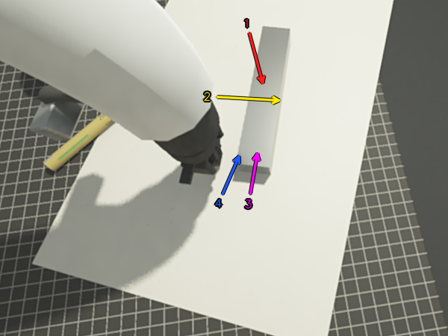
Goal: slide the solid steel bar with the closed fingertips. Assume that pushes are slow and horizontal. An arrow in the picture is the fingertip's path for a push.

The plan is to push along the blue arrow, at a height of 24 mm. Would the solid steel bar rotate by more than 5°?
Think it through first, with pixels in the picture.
The push goes from [222, 193] to [238, 156].
In the picture, it goes mostly up.
The center of mass is at [266, 96].
The push's line passes through the center of mass.
Pushing up, through the center of mass, slides it with almost no turn.
Answer: No
